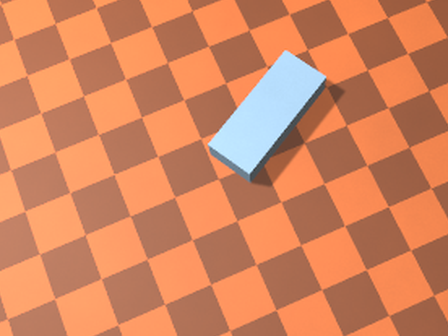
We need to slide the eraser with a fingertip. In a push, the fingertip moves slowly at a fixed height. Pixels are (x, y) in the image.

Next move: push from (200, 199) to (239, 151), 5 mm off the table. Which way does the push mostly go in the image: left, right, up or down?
up

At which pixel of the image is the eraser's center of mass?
(268, 116)

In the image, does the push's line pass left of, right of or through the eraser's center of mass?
Through it

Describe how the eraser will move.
It slides along with almost no turn.
